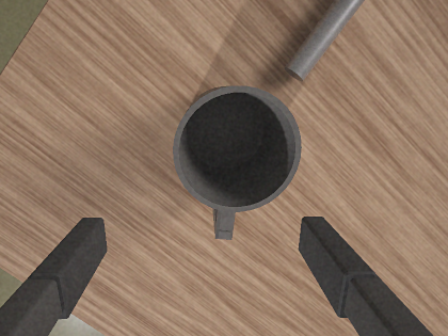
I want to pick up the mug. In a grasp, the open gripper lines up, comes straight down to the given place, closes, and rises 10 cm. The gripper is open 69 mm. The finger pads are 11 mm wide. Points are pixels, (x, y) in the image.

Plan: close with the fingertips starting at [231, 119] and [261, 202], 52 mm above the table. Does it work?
Yes.
